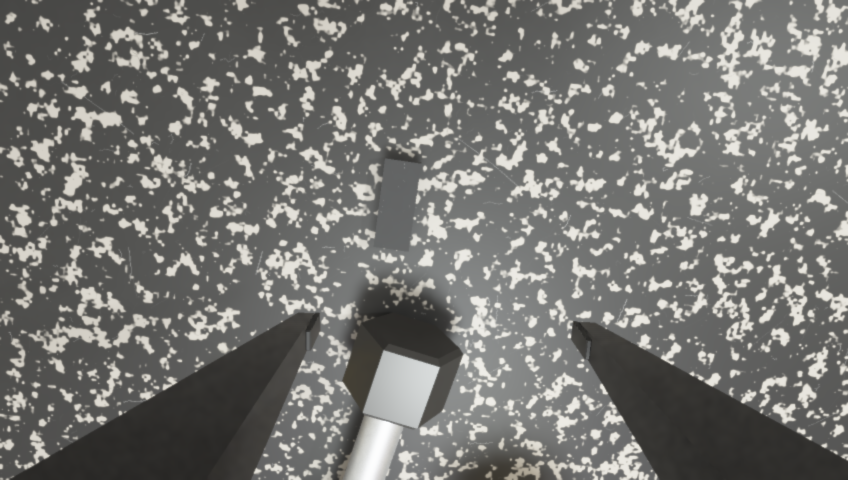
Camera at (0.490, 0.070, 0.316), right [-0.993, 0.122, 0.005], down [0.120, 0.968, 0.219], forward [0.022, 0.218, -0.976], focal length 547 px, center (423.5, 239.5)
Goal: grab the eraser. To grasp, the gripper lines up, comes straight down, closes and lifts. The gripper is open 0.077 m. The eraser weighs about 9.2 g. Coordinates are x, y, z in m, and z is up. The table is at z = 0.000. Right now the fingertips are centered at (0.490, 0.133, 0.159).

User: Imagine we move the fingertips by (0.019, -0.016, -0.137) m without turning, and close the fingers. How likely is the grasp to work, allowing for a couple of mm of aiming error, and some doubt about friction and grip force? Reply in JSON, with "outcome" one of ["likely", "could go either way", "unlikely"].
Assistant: {"outcome": "unlikely"}
